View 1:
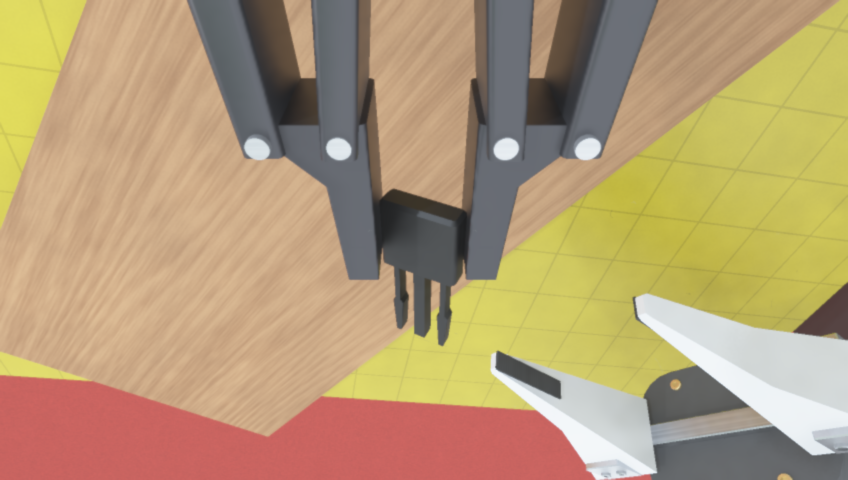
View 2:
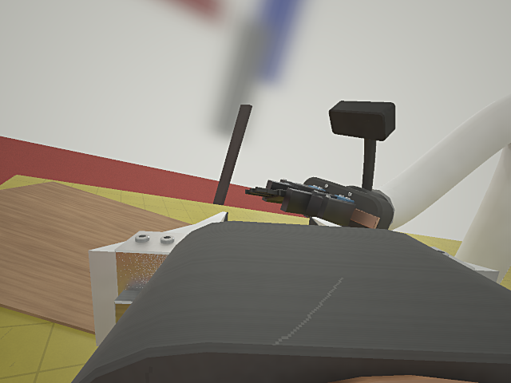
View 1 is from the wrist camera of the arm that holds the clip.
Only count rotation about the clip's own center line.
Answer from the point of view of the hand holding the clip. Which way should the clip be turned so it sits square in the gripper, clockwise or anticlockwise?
Anticlockwise
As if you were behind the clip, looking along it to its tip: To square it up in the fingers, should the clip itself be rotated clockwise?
No
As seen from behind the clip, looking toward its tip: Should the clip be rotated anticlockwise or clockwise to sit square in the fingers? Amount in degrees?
Anticlockwise, 27 degrees
